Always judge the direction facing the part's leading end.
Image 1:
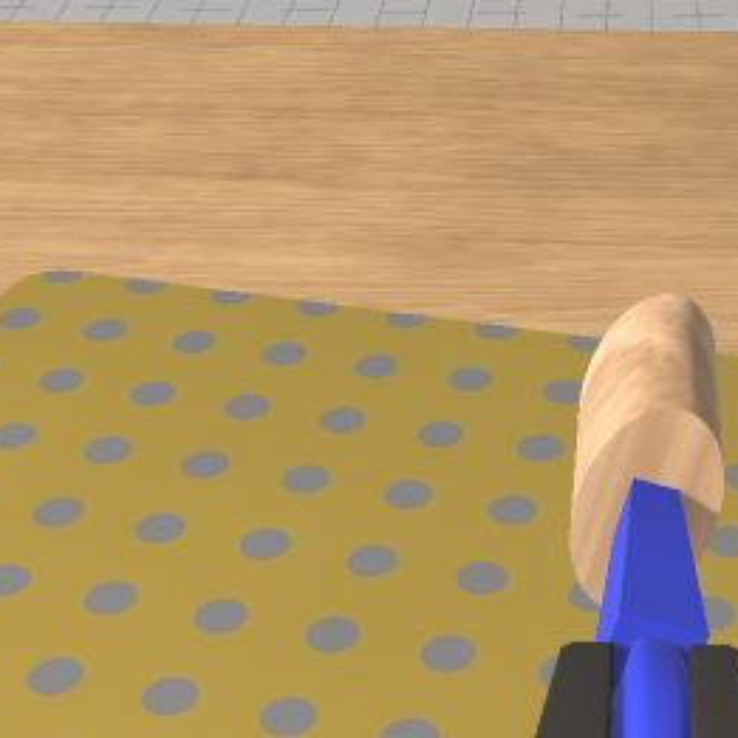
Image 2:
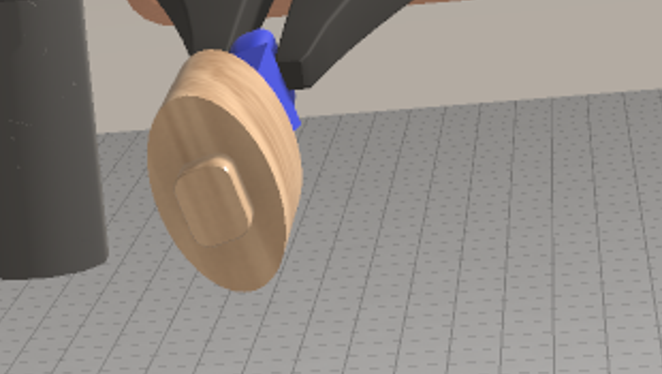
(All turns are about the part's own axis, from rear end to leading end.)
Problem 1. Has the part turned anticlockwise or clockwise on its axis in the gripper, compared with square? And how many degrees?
Anticlockwise, 16°
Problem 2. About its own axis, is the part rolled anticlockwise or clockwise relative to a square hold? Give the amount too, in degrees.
Anticlockwise, 16°
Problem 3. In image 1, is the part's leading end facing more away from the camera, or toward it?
Away
